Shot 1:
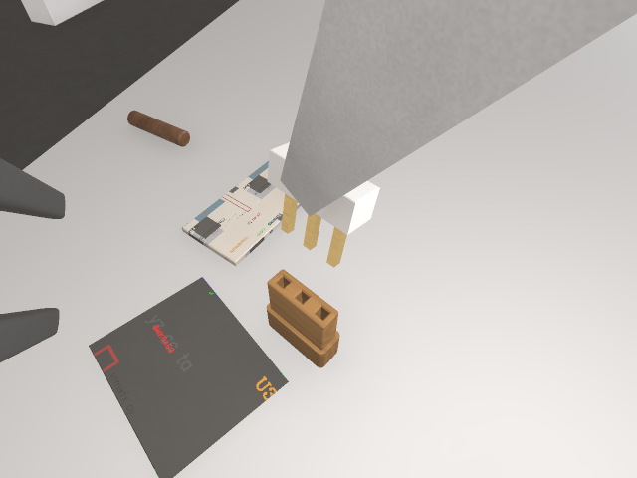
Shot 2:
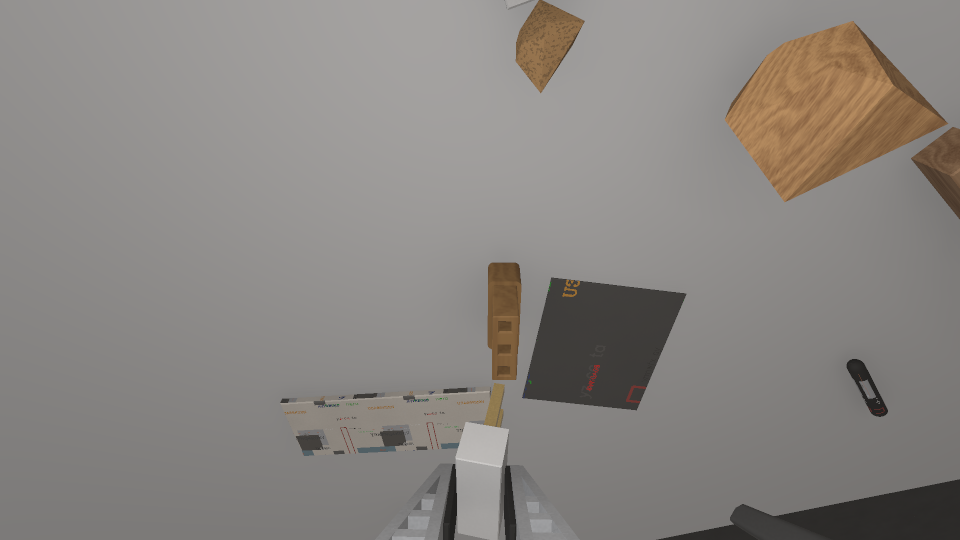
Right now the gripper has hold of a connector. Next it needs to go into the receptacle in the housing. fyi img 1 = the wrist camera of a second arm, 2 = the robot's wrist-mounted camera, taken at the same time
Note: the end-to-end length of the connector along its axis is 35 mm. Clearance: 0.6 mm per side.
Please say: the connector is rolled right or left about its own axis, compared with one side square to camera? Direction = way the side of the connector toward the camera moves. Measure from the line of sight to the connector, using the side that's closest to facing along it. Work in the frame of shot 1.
Left
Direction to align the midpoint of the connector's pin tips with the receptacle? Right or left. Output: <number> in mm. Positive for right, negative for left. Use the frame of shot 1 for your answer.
-3
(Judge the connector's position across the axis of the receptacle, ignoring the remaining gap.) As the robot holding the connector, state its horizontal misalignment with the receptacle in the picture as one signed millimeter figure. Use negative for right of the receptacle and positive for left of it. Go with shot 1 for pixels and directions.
-3 mm
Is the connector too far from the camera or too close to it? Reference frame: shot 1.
Too far from the camera, by 1 mm.
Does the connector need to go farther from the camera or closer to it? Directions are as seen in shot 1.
Closer to the camera, by 1 mm.
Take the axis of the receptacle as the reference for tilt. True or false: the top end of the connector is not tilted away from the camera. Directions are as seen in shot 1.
False
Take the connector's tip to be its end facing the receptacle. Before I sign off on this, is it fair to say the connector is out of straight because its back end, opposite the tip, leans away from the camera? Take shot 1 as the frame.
Yes
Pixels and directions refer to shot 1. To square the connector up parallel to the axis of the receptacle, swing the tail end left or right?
Left
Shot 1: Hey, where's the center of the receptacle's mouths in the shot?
(302, 296)
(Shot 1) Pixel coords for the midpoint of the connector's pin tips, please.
(309, 245)
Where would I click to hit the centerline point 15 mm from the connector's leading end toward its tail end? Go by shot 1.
(314, 215)
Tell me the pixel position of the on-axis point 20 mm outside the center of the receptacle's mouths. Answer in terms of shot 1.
(301, 270)
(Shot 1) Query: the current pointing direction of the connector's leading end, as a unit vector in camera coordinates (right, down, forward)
[-0.14, 0.74, 0.66]
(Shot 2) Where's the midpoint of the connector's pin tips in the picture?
(498, 412)
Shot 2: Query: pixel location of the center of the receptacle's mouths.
(505, 350)
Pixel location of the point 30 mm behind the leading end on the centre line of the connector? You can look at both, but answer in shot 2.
(481, 488)
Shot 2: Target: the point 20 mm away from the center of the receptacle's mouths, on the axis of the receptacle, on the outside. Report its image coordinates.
(506, 385)
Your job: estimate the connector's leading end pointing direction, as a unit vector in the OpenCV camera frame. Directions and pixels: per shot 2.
[0.20, -0.52, 0.83]
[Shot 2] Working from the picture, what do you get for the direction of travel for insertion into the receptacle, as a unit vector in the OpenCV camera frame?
[0.02, -0.52, 0.85]
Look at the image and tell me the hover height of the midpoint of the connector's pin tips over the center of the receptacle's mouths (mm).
34 mm
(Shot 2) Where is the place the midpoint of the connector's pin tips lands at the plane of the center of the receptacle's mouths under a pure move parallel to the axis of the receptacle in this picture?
(497, 347)
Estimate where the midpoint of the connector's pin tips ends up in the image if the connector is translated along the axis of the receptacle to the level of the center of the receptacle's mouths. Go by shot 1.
(308, 293)
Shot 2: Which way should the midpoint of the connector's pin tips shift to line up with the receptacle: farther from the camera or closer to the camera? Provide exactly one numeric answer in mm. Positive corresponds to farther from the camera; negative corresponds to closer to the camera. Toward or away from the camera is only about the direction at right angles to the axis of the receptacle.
1
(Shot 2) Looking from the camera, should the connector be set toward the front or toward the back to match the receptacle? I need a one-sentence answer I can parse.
It should be set toward the back.
